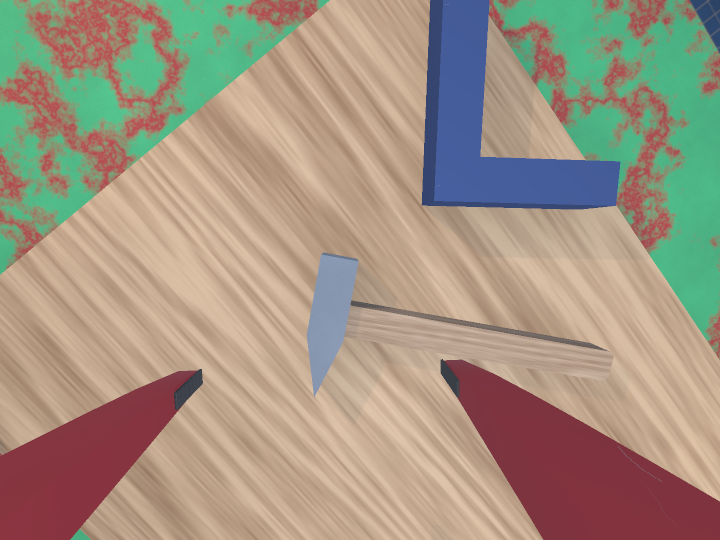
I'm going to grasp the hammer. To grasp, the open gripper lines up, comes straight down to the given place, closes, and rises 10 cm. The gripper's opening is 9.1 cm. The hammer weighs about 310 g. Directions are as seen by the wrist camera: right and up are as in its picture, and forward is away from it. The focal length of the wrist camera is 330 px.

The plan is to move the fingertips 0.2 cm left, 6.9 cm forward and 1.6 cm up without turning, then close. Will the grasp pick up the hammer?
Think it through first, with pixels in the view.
Open fingertips: (254, 311) and (408, 306)
Their height above the table: 2.5 cm
Way in: clear.
Between the pads: nothing. They close 0.2 cm short of it.
Answer: No

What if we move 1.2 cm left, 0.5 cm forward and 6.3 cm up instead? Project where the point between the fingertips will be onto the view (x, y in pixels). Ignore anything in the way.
(293, 209)

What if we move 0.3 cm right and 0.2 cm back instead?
(330, 372)

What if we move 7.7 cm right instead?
(523, 371)

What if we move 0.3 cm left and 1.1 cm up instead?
(316, 343)

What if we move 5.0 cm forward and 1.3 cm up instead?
(333, 318)

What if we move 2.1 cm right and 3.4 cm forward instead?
(374, 349)

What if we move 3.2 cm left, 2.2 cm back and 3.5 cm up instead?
(213, 283)

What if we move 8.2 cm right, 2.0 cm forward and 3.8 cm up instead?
(512, 272)
